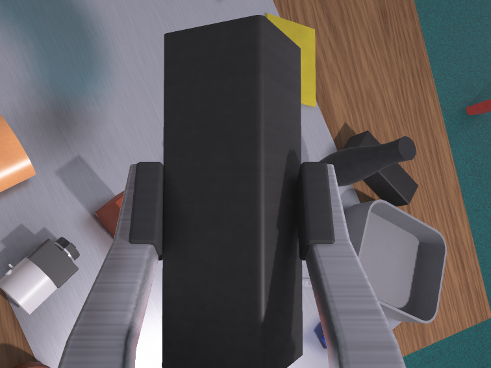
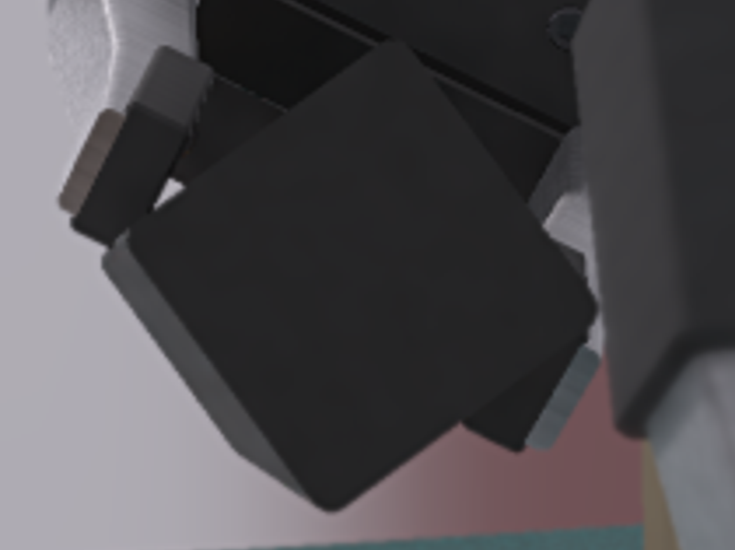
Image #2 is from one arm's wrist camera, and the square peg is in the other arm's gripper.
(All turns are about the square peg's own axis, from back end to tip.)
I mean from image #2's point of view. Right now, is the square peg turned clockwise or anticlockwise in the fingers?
clockwise
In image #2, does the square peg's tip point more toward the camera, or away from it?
toward
